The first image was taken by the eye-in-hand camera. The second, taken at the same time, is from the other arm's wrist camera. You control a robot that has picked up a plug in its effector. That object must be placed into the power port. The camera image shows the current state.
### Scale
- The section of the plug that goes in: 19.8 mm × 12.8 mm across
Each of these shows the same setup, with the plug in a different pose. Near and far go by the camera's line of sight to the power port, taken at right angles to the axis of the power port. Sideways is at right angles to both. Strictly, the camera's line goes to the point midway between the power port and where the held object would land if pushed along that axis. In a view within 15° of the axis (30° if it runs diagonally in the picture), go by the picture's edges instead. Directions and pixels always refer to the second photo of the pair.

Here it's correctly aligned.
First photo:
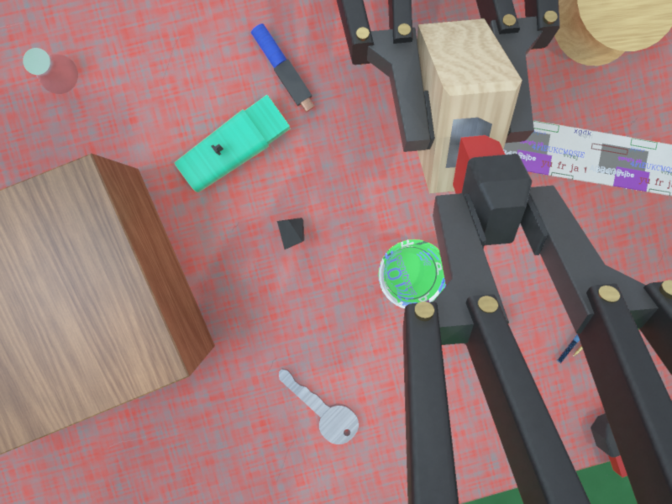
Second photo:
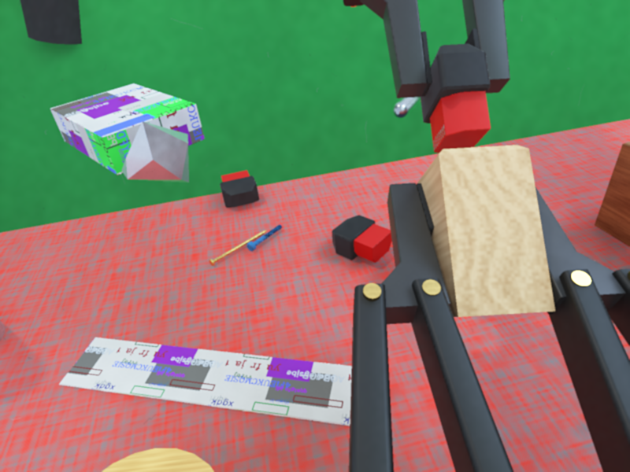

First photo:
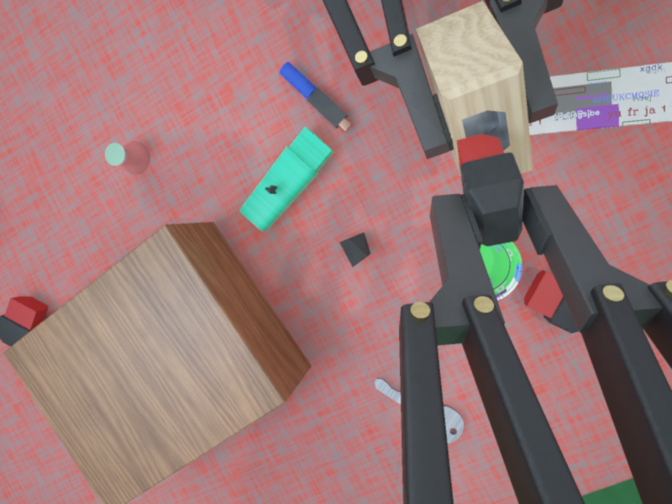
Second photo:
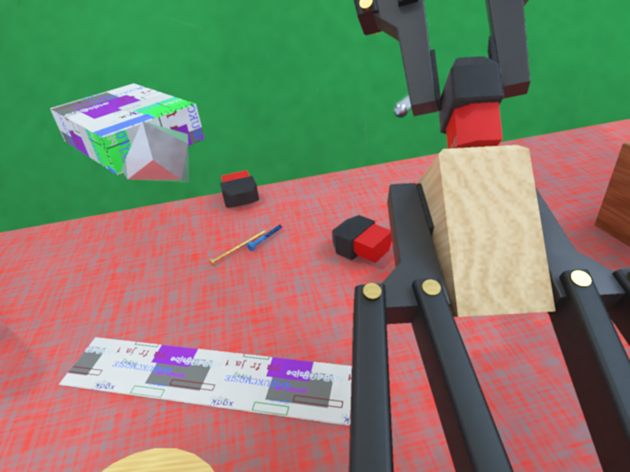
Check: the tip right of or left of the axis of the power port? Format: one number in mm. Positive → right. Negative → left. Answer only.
4

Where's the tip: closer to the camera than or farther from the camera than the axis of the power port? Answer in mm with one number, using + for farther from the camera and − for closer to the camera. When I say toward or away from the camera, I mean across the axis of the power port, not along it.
4

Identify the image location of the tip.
[472, 153]

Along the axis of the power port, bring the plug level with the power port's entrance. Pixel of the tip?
[475, 171]
